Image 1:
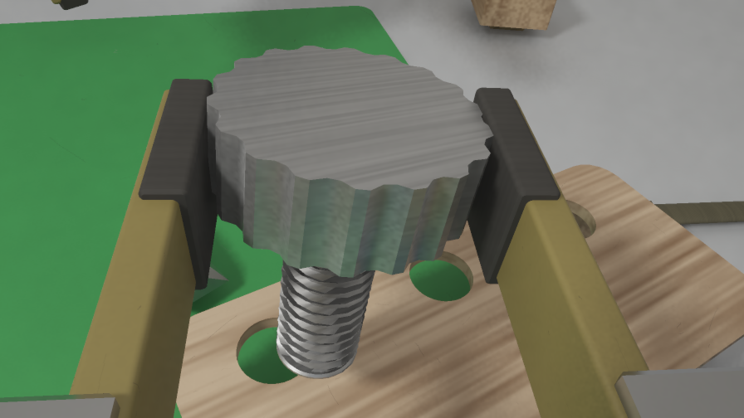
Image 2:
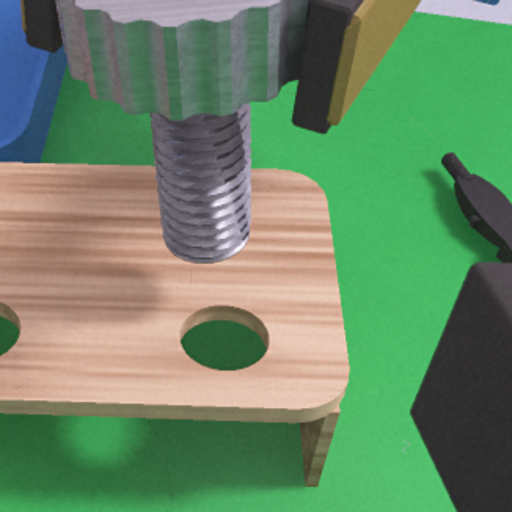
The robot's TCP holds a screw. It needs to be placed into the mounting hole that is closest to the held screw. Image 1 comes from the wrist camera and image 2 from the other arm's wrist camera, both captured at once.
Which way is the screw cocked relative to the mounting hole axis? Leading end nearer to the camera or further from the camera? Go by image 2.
Further

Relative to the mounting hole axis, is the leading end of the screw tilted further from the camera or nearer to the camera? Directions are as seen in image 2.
Further

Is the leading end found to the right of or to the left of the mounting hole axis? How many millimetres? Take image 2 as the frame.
7 mm left

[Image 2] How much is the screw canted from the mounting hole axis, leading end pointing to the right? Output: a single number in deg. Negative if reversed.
6

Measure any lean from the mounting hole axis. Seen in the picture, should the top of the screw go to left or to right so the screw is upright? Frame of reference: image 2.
right

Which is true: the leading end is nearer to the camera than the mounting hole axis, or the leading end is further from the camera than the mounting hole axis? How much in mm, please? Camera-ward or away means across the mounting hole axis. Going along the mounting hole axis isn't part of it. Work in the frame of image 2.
13 mm further
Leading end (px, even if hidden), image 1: (316, 346)
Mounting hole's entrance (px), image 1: (274, 349)
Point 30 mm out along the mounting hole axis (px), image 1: (270, 282)
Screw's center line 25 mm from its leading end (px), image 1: (328, 273)
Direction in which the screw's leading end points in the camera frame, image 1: [-0.16, 0.77, 0.61]
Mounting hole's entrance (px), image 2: (224, 337)
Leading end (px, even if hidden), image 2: (206, 234)
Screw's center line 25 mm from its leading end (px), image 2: (201, 142)
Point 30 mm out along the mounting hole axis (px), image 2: (237, 234)
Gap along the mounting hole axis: 18 mm
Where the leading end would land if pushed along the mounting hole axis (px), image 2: (200, 293)
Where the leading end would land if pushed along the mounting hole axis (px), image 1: (315, 382)

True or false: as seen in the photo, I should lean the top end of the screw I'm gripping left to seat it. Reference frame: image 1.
True

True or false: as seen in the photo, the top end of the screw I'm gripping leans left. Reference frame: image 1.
False
